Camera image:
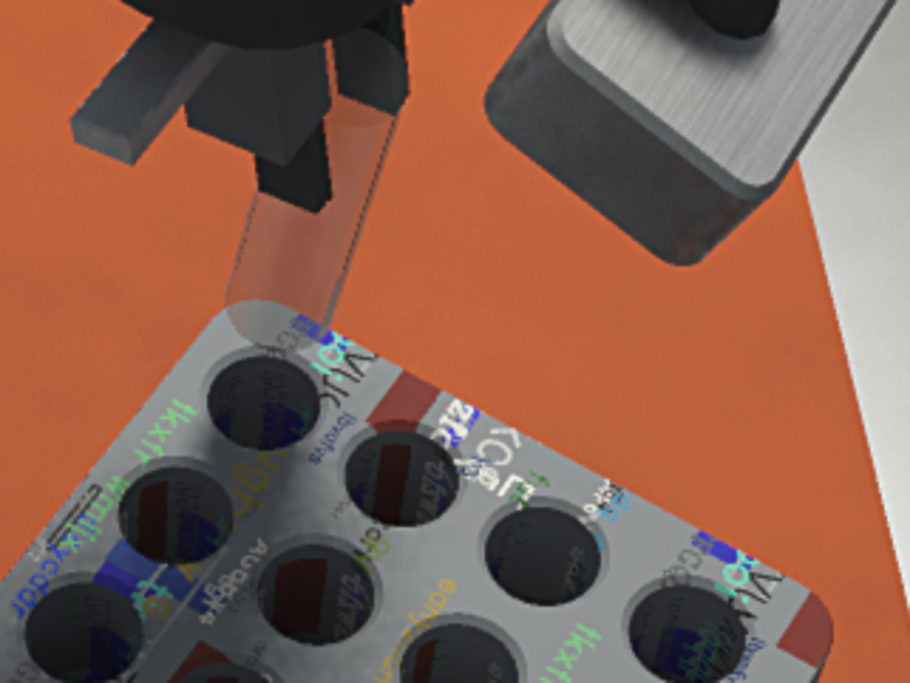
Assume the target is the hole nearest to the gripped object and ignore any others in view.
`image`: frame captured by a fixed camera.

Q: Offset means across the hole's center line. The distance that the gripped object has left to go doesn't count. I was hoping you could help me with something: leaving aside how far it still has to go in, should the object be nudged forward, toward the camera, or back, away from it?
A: forward
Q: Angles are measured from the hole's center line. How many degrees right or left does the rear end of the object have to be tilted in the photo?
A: 6° left.
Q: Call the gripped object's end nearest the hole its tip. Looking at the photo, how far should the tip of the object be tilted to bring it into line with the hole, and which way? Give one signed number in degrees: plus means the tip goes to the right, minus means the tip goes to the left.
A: 6°
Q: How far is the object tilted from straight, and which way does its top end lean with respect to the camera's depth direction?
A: 5 degrees, top end toward the camera
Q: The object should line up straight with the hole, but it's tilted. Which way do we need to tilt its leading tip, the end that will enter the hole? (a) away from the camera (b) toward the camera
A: b
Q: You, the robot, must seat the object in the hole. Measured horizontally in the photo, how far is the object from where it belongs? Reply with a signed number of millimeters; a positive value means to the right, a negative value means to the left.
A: +1 mm
